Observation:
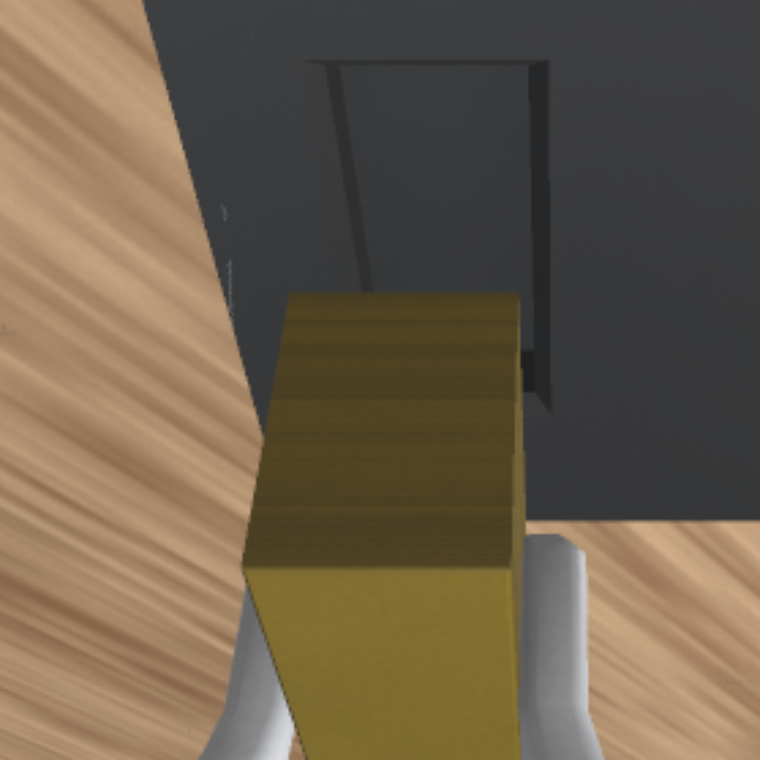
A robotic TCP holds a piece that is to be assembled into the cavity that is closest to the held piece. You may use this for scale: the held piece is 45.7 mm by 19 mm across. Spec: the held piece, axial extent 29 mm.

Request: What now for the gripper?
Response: It's lined up and straight, so push it straight in.
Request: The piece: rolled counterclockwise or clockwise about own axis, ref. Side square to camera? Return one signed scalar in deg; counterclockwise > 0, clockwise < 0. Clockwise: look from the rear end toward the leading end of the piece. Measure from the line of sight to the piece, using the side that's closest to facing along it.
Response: 7
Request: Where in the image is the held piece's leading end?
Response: [426, 464]
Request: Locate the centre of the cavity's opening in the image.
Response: [442, 262]
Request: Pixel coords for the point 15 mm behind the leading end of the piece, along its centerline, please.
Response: [416, 593]
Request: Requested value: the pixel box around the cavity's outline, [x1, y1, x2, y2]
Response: [322, 77, 535, 404]
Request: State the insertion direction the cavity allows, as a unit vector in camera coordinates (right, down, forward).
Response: [0.00, -0.80, 0.60]
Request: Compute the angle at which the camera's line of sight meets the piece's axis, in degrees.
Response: 51
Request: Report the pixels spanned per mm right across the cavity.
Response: 9.1
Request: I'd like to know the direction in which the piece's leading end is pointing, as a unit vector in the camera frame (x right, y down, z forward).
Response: [0.00, -0.80, 0.60]
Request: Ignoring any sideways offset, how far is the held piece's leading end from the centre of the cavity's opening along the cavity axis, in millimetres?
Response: 29.0 mm
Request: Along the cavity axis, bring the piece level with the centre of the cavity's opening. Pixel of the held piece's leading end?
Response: [442, 262]
